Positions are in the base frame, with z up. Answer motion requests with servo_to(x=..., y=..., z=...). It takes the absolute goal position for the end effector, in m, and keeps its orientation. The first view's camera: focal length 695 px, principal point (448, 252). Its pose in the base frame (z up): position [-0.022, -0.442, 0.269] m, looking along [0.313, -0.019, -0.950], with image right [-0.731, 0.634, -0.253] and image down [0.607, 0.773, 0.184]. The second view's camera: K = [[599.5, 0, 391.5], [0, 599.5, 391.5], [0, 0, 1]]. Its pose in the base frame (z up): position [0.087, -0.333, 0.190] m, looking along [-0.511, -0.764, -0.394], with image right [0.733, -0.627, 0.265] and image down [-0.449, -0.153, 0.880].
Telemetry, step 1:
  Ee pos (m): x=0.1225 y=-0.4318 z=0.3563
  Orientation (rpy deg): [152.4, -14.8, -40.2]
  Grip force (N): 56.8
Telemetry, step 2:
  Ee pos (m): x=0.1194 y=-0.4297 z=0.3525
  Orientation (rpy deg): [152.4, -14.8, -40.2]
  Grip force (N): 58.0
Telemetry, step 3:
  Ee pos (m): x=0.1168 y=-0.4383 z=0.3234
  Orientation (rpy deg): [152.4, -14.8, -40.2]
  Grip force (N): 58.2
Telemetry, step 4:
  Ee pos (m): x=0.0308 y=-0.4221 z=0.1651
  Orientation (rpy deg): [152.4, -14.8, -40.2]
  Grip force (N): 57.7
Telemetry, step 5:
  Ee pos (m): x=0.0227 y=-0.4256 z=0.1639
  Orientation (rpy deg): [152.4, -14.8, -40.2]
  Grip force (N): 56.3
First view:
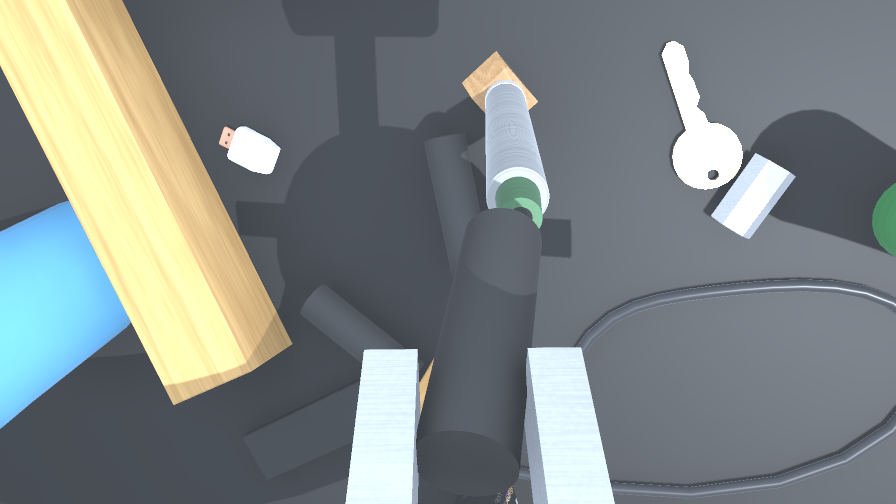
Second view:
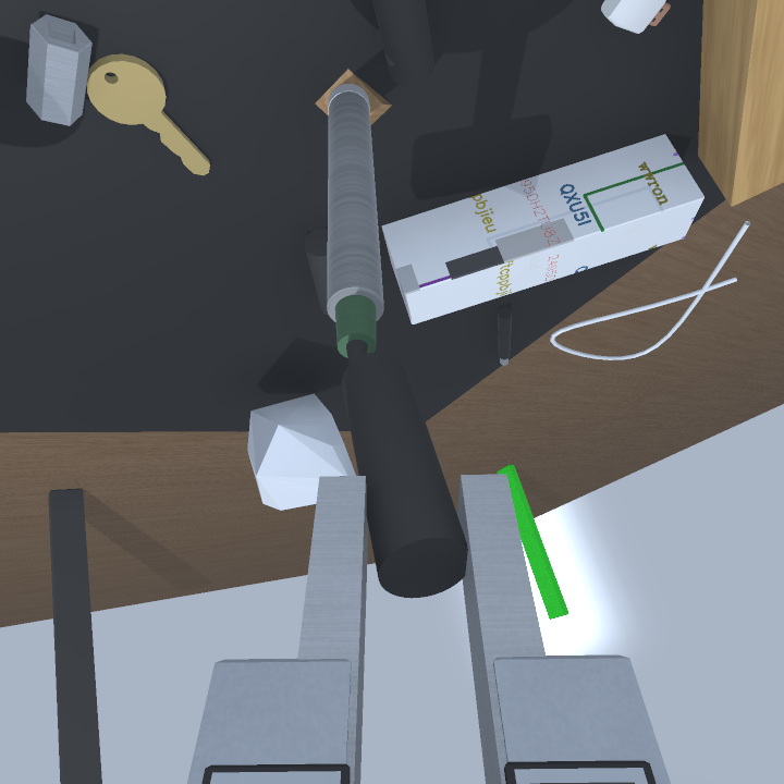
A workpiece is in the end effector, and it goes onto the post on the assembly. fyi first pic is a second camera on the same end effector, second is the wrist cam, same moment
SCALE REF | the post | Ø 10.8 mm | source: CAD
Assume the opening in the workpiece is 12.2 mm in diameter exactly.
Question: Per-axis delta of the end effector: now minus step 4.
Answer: x=-0.0081 y=-0.0035 z=-0.0012
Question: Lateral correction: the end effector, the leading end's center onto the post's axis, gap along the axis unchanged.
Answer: servo_to(x=0.0195, y=-0.4231, z=0.1631)
